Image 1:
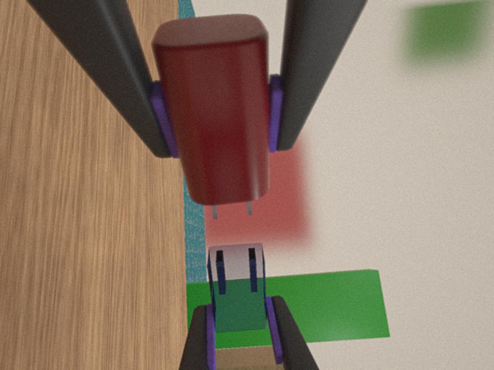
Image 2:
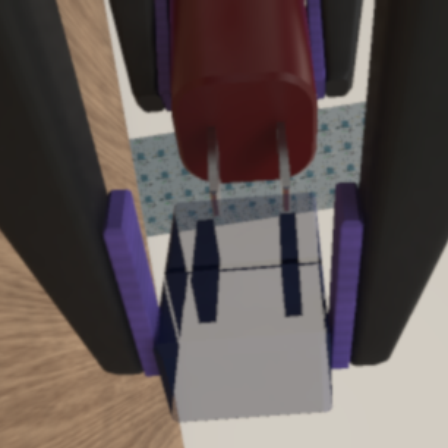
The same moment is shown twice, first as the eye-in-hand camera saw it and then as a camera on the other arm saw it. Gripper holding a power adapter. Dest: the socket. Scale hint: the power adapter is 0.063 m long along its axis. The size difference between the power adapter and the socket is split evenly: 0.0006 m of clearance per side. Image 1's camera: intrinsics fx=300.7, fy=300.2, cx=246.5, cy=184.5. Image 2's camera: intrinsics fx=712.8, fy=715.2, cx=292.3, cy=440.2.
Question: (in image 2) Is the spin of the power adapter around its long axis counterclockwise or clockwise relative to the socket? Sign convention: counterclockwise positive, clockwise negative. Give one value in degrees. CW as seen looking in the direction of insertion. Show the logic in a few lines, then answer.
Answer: Across its tip, its midline runs from (211, 205) to (291, 200)
Matched to the socket, that would run from (211, 206) to (291, 199)
So it's rolled about 2° counterclockwise
Final answer: 2
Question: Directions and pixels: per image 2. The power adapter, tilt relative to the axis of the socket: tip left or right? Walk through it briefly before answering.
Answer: Tip at (251, 203)
50 mm back along its center line: (238, 12)
If it were straight, that would be at (252, 87)
The difference has a component of 14.4 px left
At about 4.66 px/mm, that's 14.4 / 4.66 = 3.1 mm
Its rear end leans asin(3.1 / 50) = 4° that way, so its tip points right
Final answer: right
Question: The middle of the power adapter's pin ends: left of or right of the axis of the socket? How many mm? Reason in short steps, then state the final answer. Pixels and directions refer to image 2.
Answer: Tip at (251, 203), socket at (248, 237)
Gap along the axis ≈ 16.9 mm
Pushed straight in, it lands at (250, 257)
Its miss has a component of 2.2 px right
Scale that way ≈ 6.27 px/mm
Offset = 2.2 / 6.27 = 0.4 mm
Final answer: 0.4 mm right
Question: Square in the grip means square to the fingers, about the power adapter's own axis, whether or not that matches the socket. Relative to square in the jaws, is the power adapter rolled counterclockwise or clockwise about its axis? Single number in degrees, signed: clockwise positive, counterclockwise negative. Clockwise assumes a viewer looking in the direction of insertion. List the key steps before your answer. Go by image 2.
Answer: Across its tip, its midline runs from (211, 205) to (291, 200)
Square in the fingers, that would run from (211, 207) to (291, 199)
So it's rolled about 3° counterclockwise
Final answer: -3
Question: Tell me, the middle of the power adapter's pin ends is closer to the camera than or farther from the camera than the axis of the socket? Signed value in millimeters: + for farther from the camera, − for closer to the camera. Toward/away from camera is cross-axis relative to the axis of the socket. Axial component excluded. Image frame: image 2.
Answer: 3.7
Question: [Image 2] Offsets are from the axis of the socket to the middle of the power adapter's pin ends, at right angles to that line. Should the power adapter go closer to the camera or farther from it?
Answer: Closer
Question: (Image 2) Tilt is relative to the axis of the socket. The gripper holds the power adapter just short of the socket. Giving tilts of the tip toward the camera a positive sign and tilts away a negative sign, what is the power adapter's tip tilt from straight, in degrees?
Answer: -18°
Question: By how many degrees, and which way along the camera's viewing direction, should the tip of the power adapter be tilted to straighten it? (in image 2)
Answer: 18° toward the camera
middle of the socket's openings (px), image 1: (235, 254)
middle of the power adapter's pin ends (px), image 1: (232, 211)
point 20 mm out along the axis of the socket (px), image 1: (232, 208)
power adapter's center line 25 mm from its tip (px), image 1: (225, 158)
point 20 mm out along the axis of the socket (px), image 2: (249, 174)
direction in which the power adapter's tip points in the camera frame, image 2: [0.08, 0.91, -0.40]
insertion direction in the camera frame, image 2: [0.03, 0.74, -0.67]
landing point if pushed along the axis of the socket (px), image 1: (235, 249)
